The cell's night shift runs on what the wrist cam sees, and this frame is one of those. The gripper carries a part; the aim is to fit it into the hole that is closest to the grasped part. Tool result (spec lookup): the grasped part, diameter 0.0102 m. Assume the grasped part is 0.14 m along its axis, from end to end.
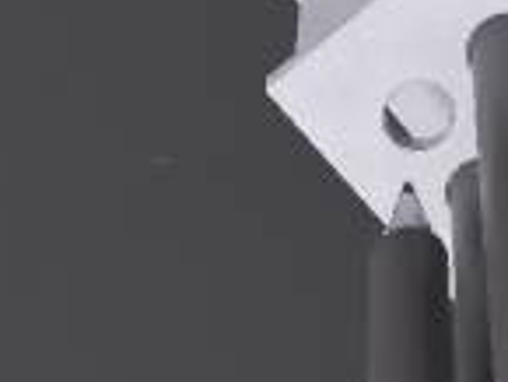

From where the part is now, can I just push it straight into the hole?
Not yet. Shift the part 2.0 mm to the right and 1.6 mm away from the viewer. Then push it straight in.

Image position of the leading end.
(407, 184)

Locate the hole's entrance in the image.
(420, 118)

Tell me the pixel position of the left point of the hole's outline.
(384, 119)

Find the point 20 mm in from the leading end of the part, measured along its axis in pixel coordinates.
(409, 262)

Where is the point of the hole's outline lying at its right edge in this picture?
(457, 116)

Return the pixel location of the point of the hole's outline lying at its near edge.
(420, 82)

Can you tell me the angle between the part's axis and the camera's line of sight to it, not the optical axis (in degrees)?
29

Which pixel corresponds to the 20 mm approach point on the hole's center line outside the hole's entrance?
(422, 186)

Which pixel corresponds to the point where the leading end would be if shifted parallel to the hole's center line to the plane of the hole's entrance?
(407, 108)
